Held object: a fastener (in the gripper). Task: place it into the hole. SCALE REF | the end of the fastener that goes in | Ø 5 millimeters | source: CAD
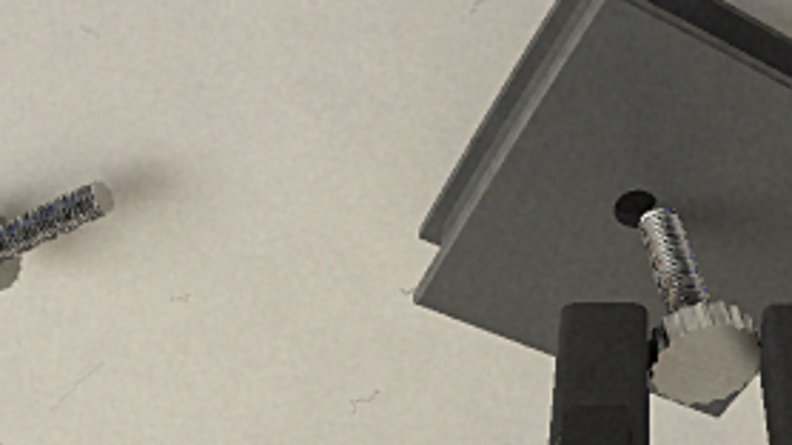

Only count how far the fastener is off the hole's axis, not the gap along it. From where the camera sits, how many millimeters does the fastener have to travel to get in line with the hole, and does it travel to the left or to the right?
2.3 mm, to the left
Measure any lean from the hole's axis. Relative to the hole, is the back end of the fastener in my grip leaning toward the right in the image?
Yes
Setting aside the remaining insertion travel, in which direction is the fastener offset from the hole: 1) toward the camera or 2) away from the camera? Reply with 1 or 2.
2
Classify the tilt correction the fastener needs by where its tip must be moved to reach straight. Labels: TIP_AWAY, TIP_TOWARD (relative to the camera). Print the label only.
TIP_AWAY
